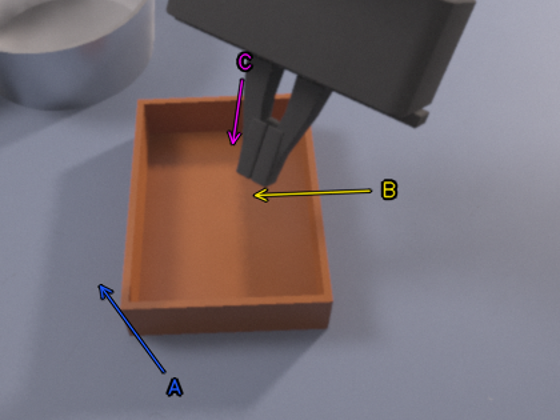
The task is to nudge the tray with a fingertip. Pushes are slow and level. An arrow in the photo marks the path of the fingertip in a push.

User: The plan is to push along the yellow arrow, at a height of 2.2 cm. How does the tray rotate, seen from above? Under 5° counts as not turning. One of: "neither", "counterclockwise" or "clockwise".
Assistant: neither
